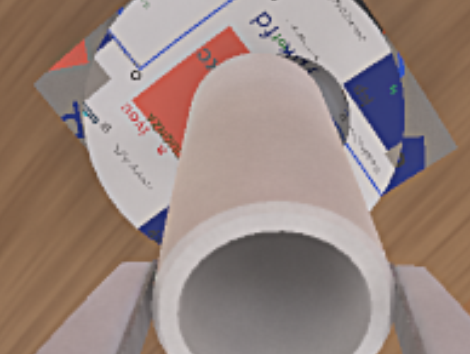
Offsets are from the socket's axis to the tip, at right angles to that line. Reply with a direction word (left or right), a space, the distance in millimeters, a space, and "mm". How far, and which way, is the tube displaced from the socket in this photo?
left 7.3 mm
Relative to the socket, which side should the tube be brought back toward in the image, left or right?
Right
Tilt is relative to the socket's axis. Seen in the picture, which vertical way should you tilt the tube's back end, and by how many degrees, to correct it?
Up, 6°
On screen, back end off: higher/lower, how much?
Lower, 6°
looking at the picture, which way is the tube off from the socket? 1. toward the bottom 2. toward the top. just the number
2
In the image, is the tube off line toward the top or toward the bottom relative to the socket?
Toward the top
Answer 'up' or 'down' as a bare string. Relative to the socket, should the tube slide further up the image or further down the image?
down
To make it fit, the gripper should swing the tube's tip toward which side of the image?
Right
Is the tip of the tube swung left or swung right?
It's swung left.
